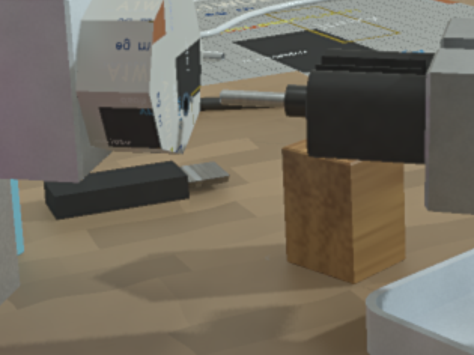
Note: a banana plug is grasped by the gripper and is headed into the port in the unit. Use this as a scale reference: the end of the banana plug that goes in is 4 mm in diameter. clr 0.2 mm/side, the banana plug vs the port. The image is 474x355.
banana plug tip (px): (220, 96)
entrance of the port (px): (185, 104)
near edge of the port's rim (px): (183, 104)
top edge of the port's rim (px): (186, 96)
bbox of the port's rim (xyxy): [183, 96, 188, 112]
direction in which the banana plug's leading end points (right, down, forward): [-0.95, -0.04, 0.32]
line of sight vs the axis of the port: 73 deg
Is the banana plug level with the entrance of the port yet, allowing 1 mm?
no
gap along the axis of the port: 10 mm
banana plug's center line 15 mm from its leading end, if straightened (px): (276, 98)
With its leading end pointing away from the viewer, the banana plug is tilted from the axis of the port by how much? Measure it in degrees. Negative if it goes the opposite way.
-1
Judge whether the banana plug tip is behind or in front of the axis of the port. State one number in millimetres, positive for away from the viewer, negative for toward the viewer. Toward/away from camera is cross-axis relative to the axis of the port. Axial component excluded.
-2
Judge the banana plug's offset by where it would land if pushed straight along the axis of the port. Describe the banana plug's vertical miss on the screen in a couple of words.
Too far up
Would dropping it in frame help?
Yes
